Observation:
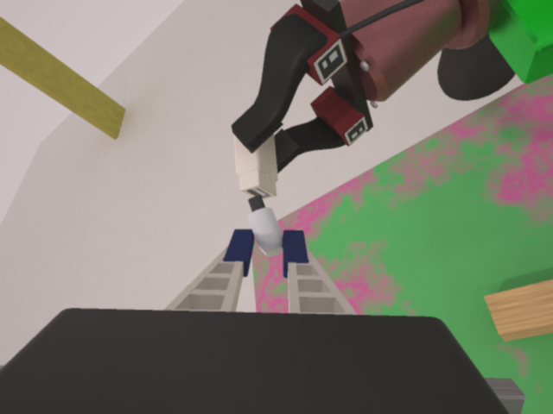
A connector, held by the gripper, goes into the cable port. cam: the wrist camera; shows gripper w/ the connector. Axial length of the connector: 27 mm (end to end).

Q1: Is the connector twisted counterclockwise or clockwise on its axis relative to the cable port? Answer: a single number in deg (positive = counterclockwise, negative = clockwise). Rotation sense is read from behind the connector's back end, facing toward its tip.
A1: -21
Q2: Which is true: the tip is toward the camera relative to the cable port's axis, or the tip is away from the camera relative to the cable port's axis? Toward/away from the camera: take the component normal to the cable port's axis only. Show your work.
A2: Tip at (256, 202), cable port at (259, 193)
Gap along the axis ≈ 8.1 mm
Pushed straight in, it lands at (255, 188)
Its miss has a component of 5.7 px toward the camera
Scale that way ≈ 0.64 px/mm
Offset = 5.7 / 0.64 = 8.9 mm
=> Toward
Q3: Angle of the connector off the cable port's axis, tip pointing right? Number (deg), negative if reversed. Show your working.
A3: Tip at (256, 202)
20 mm back along its center line: (269, 238)
If it were straight, that would be at (259, 241)
The difference has a component of 10.5 px right
At about 2.05 px/mm, that's 10.5 / 2.05 = 5.1 mm
Its back end leans asin(5.1 / 20) = 15° that way, so its tip points left
=> -15
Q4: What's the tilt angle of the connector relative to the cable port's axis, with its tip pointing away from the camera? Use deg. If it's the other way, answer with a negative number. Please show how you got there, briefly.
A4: If it were straight, the connector would be seen about 72° from end-on
It's seen about 66° from end-on
Its back end leans 72 - 66 = 6° toward the camera, so its tip points away from the camera
=> +6
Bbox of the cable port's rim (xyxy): [245, 187, 272, 198]
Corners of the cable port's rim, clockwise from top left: (245, 190), (257, 187), (272, 196), (260, 198)
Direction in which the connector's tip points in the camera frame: [-0.34, -0.86, 0.38]
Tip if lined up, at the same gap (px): (260, 207)
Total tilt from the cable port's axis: 16°
